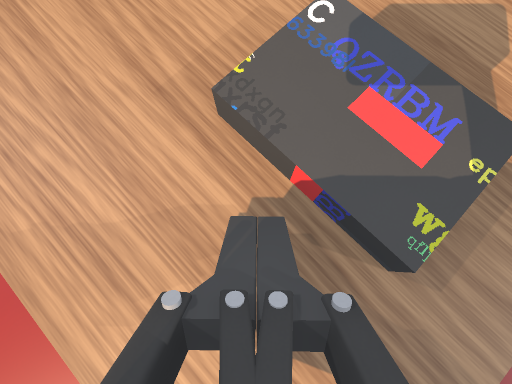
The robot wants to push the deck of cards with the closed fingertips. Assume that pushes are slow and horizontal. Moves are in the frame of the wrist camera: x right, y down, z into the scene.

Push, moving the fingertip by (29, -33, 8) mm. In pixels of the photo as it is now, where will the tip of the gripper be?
(330, 146)

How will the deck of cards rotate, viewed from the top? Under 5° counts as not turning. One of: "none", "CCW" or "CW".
none
